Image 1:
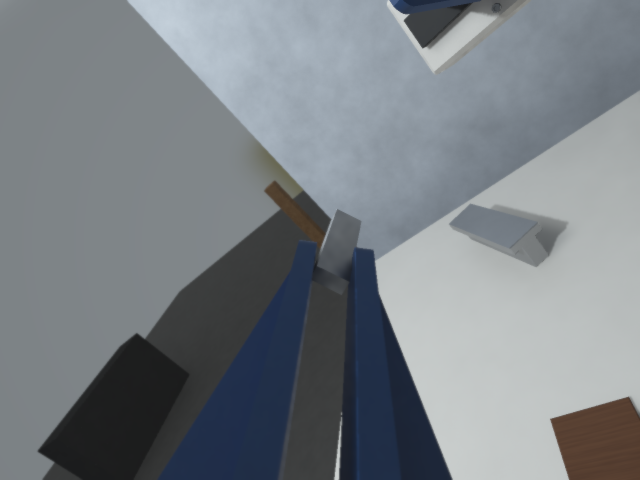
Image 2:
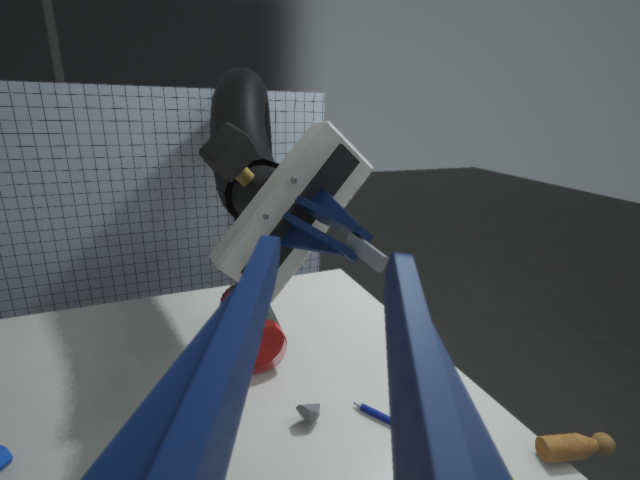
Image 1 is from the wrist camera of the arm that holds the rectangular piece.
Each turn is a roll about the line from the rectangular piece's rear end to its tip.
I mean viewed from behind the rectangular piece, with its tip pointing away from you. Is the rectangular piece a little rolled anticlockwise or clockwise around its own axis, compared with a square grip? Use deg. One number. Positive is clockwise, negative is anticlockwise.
19
